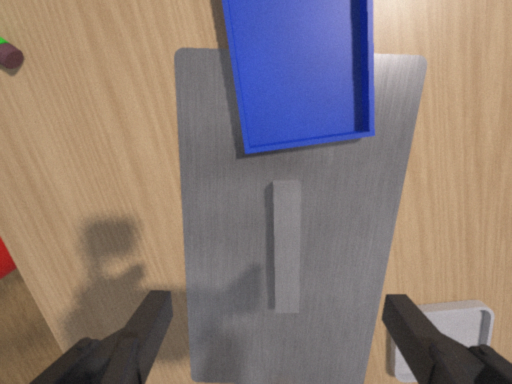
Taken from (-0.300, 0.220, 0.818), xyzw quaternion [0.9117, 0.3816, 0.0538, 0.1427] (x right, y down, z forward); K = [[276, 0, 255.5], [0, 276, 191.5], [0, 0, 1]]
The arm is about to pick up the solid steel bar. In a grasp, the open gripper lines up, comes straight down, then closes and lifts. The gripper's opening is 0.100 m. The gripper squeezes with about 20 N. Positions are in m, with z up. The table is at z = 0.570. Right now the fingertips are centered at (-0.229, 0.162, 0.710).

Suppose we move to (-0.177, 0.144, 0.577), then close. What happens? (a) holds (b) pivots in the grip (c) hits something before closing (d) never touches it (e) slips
a
